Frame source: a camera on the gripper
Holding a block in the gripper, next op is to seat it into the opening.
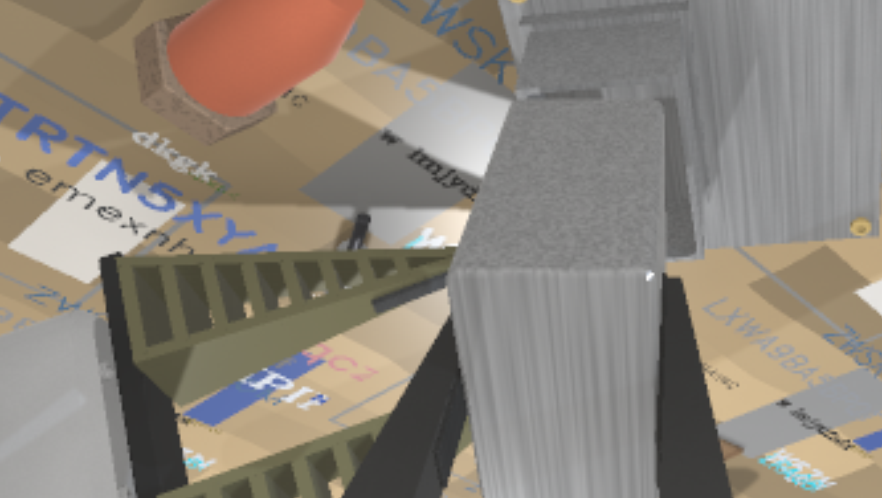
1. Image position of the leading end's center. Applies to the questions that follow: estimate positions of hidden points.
[592, 204]
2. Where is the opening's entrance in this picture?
[616, 181]
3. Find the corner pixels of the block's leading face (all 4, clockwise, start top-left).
[512, 101], [660, 101], [663, 295], [533, 295]
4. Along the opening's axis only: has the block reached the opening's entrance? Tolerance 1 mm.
no
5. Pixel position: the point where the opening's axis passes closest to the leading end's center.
[613, 216]
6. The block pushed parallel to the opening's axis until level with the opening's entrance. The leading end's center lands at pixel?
[597, 169]
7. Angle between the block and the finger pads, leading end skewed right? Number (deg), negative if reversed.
0
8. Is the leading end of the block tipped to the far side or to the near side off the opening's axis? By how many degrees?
9 degrees to the far side
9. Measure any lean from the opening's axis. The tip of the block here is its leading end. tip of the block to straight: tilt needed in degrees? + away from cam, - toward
-9°
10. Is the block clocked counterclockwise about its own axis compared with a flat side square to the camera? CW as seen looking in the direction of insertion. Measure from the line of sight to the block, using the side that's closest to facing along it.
yes
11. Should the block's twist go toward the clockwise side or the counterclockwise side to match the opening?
counterclockwise
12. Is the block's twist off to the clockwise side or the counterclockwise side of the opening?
clockwise
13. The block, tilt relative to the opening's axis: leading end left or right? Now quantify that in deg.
1 degree right
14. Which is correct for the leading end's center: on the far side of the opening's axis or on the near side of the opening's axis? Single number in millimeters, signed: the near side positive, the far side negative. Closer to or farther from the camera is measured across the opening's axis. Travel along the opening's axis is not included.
2.9
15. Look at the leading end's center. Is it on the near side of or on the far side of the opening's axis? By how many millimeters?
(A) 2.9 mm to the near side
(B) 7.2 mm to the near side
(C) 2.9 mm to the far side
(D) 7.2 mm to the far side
A
